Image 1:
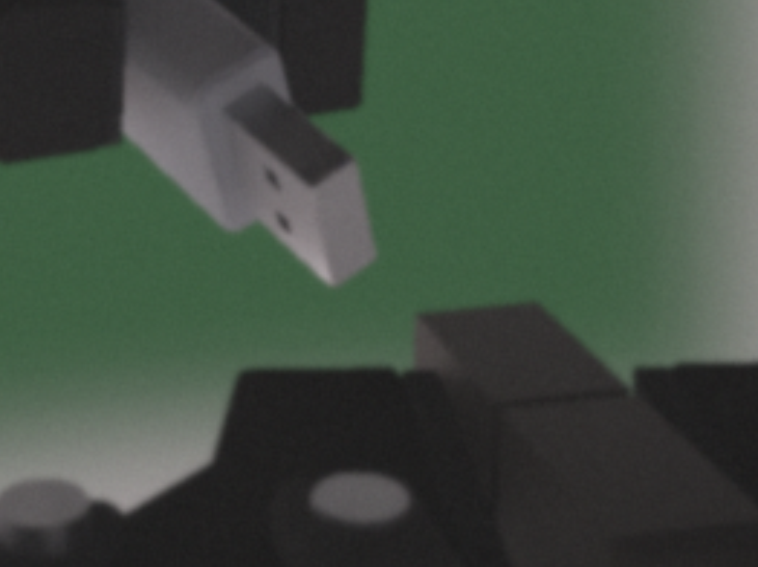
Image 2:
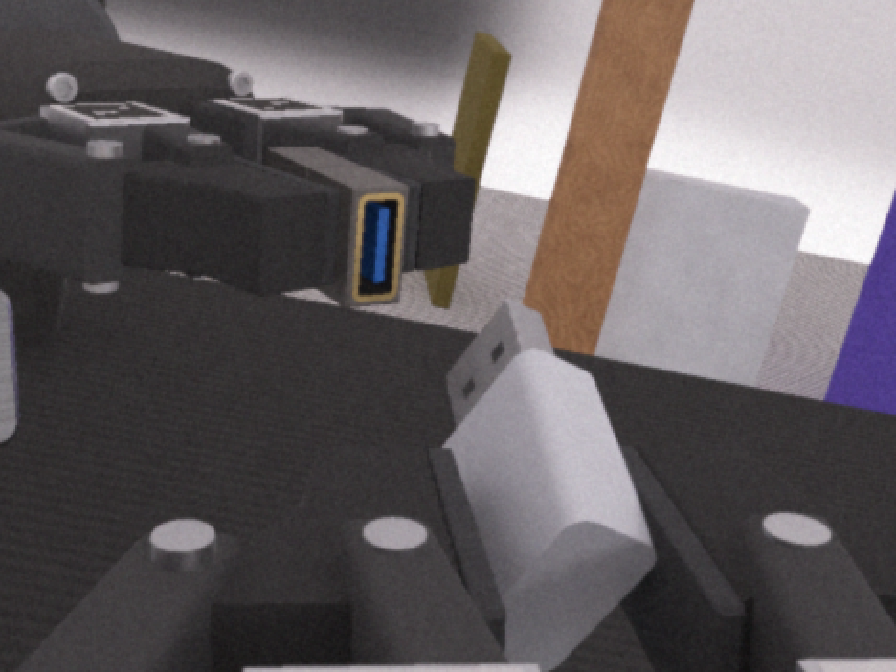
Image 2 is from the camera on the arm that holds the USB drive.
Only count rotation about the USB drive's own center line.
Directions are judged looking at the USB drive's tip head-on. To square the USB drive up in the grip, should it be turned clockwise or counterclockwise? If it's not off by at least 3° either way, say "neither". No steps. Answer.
Clockwise

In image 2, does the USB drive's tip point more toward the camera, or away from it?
Away

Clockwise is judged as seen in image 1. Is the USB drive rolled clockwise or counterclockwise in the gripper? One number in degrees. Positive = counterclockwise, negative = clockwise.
29

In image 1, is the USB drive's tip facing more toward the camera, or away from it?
Toward
